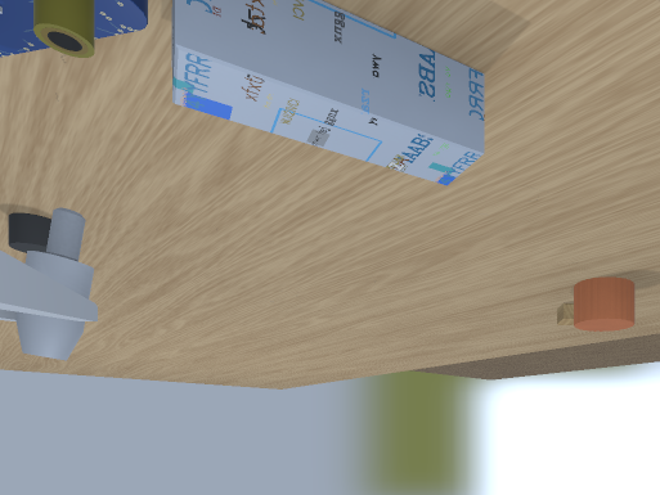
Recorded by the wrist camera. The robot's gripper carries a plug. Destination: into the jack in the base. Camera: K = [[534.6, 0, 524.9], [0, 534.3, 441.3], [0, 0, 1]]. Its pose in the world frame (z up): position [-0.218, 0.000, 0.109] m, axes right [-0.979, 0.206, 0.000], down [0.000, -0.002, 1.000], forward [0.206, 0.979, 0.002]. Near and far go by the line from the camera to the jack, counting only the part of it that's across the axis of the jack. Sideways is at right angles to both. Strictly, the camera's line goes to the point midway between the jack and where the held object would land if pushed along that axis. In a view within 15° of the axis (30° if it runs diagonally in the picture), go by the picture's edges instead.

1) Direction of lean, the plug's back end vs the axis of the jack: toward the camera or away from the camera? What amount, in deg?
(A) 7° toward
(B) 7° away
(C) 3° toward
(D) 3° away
B
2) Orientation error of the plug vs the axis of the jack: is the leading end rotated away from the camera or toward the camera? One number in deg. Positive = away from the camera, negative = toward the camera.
-7
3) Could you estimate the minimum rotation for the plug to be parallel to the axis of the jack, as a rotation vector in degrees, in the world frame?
[-2, -10, 0]
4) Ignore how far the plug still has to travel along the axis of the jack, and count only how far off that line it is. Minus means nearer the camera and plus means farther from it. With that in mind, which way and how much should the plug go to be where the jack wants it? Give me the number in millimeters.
-2 mm
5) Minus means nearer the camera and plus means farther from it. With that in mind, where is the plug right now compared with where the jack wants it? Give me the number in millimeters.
+2 mm
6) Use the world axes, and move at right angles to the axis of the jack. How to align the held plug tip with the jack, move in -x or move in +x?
-x
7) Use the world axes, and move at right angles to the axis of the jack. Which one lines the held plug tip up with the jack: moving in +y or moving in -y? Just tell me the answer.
-y
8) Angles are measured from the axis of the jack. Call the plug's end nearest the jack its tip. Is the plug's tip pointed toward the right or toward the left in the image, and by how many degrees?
Toward the right, 8°
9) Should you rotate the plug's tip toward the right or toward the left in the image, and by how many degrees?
Toward the left, 8°
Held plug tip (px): (70, 211)
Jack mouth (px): (65, 41)
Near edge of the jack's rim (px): (64, 33)
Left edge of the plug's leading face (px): (58, 208)
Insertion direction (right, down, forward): [0.00, -1.00, 0.00]
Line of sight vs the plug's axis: 79°
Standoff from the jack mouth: 36 mm
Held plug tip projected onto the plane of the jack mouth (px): (70, 47)
